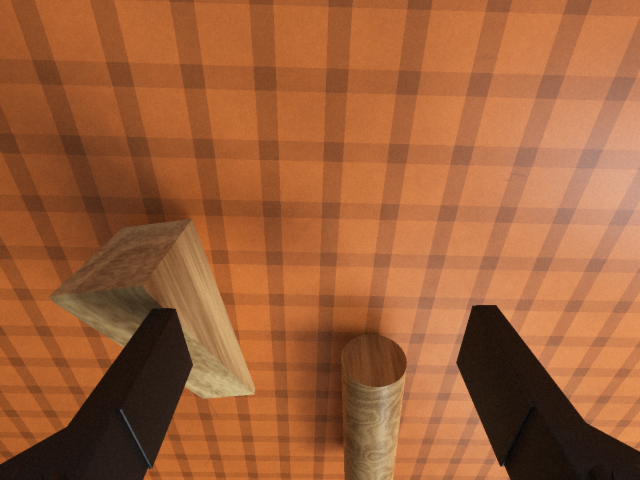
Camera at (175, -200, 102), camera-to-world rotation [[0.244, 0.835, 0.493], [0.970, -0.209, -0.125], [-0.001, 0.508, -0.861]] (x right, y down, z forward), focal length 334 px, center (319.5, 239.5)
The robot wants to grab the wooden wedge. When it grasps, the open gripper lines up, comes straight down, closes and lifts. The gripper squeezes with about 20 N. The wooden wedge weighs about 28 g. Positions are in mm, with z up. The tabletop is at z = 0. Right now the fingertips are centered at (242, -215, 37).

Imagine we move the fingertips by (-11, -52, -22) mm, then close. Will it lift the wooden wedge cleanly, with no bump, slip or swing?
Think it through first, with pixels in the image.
Open fingertips: (51, 292) and (278, 290)
Their height above the table: 14 mm
Way in: clear.
The fingers overlap it by 20 mm from their tips.
Width at the pads: 26 mm
Once gripped, the pads press on it head-on.
Weight: about 28 g
Center of mass: (177, 319), 15 mm horizontally from the middle of where it's gripped
The pads can hold that.
Answer: Yes.

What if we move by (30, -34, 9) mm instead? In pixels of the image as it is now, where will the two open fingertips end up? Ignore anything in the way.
(115, 447) and (363, 445)
